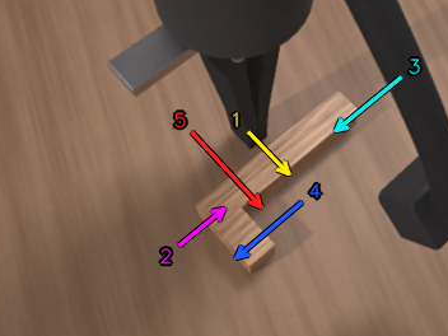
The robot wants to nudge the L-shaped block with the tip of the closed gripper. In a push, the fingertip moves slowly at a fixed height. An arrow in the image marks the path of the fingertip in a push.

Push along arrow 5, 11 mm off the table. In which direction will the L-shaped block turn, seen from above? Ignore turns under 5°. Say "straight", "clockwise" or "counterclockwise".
counterclockwise
